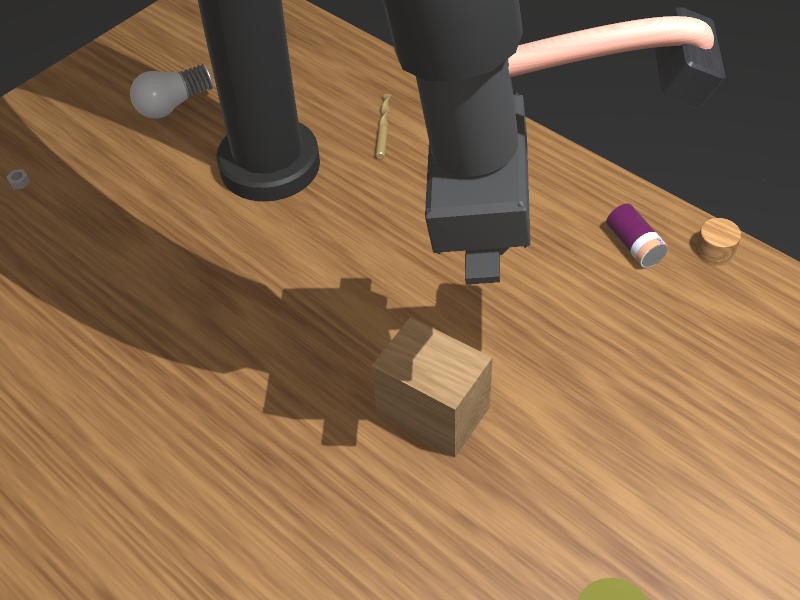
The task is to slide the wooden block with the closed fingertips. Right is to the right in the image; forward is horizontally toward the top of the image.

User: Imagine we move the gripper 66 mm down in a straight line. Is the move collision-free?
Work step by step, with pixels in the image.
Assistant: Path of the gripper's tip: (491, 252) to (488, 318)
Height above the table: 169 mm to 103 mm
Nothing is in the way.
Answer: Yes.
